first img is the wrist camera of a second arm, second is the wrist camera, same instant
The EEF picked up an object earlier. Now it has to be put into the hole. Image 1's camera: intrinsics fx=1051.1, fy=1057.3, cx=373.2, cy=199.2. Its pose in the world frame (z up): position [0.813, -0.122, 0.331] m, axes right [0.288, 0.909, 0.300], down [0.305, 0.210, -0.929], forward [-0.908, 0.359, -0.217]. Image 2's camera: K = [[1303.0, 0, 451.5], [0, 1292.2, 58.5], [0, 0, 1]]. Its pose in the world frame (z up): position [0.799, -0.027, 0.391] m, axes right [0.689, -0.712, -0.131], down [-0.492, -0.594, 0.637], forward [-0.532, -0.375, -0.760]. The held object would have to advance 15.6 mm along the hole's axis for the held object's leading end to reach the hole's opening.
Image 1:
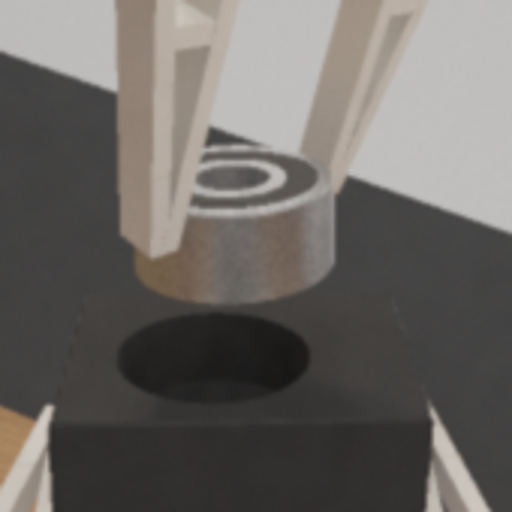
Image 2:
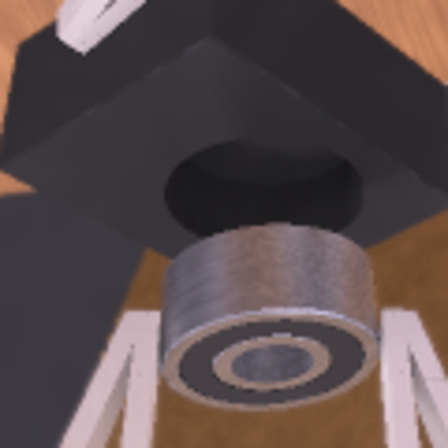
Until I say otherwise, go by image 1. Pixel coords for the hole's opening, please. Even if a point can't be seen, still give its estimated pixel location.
[214, 354]

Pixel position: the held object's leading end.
[235, 259]

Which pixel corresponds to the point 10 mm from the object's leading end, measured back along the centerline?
[232, 187]

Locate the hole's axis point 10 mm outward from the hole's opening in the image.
[215, 288]

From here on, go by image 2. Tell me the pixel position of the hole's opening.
[266, 196]

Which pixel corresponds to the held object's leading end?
[268, 280]

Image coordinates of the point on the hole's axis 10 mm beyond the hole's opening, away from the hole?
[264, 260]

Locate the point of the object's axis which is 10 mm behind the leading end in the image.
[272, 353]

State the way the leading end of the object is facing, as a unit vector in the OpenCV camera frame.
[-0.13, -0.77, 0.63]

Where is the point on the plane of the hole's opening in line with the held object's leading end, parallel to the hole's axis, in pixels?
[270, 179]

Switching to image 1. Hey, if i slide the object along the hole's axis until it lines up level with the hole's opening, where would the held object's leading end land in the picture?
[233, 365]

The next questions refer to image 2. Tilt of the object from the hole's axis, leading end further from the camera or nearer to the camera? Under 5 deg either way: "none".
none

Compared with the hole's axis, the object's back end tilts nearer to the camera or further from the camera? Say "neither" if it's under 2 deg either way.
neither

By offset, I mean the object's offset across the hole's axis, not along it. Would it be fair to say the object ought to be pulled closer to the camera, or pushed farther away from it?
pushed

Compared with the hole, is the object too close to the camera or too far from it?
Too close

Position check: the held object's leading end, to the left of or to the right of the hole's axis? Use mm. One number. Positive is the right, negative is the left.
0.5

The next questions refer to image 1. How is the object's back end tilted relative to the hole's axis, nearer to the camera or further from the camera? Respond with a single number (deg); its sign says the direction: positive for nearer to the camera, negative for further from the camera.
2

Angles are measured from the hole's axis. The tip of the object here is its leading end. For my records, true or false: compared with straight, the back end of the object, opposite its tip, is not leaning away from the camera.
True
